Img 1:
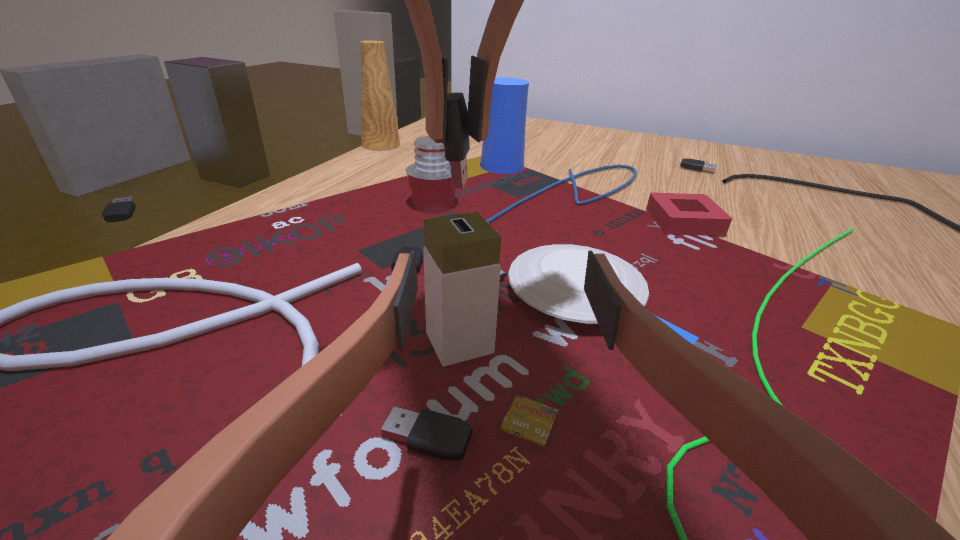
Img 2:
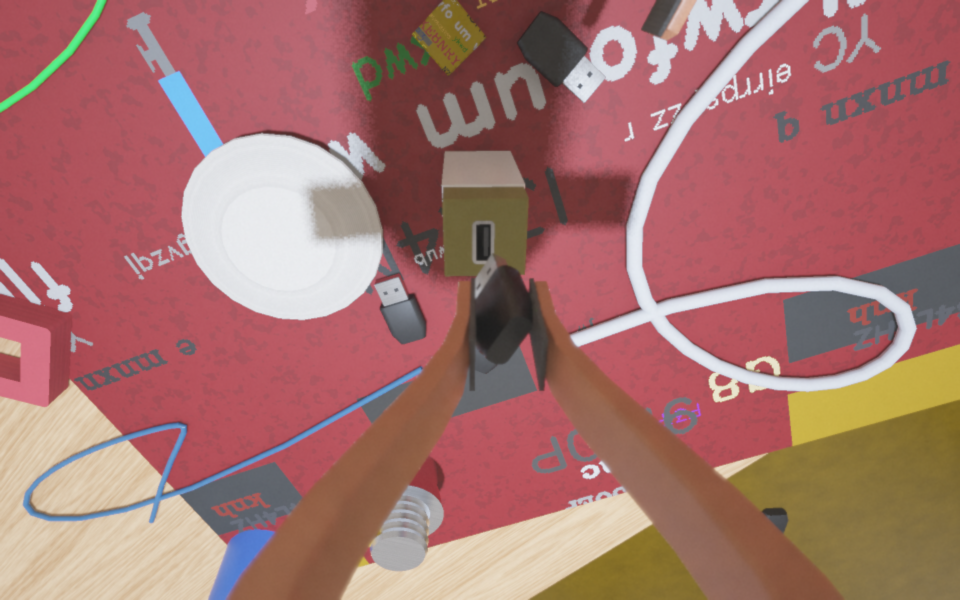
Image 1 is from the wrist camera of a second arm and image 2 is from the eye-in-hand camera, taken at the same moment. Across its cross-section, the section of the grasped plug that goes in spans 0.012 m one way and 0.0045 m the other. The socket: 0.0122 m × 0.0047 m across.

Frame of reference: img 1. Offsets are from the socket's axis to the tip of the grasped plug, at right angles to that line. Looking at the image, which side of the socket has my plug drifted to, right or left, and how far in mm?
Left, 0.9 mm

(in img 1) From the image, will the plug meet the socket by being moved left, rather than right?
No

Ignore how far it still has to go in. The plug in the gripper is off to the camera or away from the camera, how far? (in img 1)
Away from the camera, 1.4 mm.

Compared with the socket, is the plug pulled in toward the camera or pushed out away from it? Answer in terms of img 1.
Pushed out

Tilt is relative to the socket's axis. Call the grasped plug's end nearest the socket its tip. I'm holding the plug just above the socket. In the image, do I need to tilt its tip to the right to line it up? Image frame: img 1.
No

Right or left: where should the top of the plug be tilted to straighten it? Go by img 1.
right

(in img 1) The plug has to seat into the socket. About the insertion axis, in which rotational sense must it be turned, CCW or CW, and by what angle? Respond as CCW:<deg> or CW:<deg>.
CCW:31

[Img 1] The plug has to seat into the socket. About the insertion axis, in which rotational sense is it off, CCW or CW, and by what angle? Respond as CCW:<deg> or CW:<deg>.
CW:31

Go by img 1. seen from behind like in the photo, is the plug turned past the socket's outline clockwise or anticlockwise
clockwise

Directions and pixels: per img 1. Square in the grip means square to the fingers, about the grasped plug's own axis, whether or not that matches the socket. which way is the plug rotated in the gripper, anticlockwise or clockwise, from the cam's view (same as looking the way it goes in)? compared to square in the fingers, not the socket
clockwise

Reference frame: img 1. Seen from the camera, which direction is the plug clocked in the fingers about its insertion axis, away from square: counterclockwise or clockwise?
clockwise

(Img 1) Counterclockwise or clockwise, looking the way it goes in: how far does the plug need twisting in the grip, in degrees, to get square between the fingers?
counterclockwise, 32 degrees
